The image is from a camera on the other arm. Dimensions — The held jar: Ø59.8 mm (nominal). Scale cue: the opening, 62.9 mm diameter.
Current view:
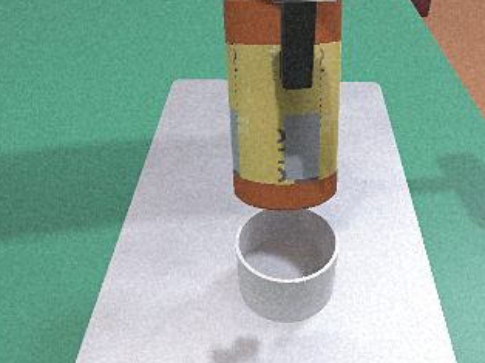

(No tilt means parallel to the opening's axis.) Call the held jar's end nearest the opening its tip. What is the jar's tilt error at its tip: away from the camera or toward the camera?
The tip is off by 21° toward the camera.
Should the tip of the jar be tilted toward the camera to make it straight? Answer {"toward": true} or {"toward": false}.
{"toward": false}
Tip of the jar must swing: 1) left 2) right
1
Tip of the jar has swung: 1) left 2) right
2
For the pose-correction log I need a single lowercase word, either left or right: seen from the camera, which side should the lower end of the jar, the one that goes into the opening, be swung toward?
left
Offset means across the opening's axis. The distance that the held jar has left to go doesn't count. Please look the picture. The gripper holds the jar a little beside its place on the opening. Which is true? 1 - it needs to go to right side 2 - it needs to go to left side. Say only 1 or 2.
1
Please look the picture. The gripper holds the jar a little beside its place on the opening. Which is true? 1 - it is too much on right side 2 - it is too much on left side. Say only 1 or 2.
2
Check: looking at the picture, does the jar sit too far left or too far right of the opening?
Too far left
